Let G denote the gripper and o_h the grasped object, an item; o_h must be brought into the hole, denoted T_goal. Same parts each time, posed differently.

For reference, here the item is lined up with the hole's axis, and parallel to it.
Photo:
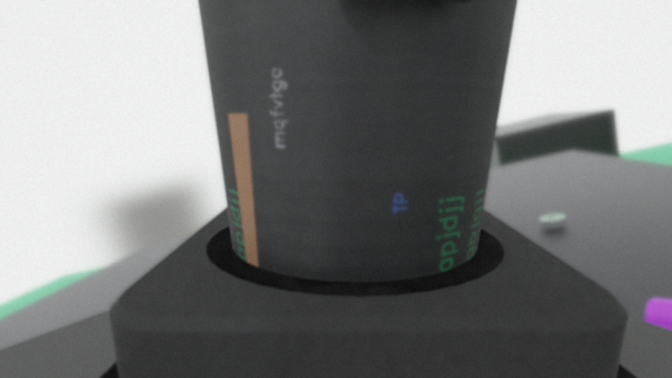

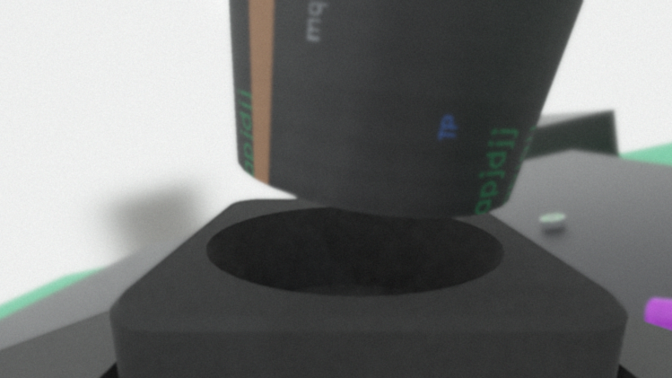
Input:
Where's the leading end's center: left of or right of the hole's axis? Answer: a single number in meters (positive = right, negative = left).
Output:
0.0031

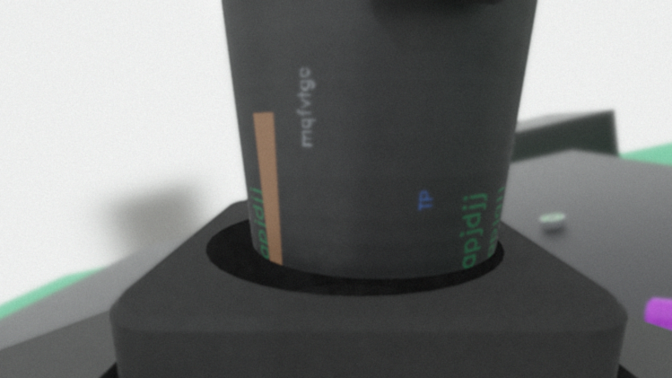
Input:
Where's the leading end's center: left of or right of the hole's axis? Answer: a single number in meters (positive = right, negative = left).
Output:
0.0033

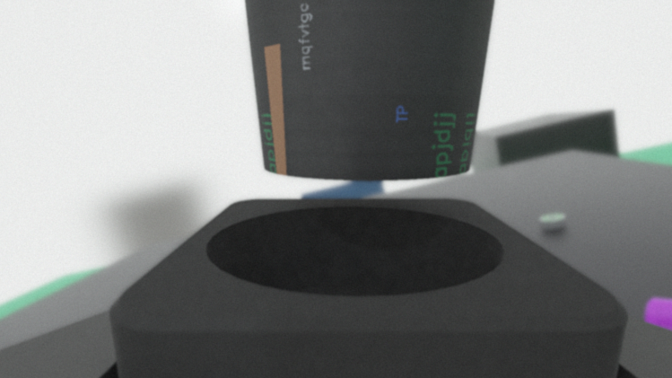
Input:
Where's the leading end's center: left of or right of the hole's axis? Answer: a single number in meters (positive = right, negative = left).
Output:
0.0022

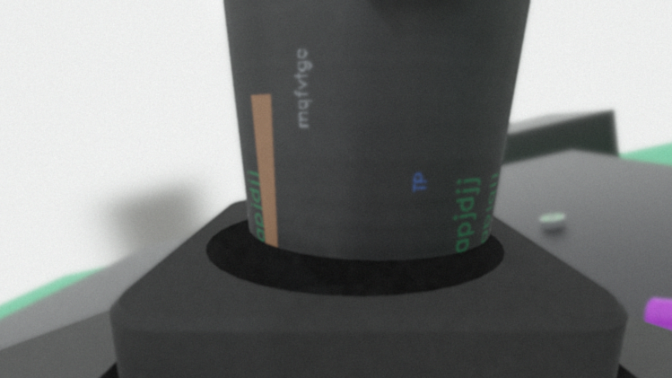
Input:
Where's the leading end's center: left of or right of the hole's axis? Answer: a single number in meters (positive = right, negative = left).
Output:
0.0025
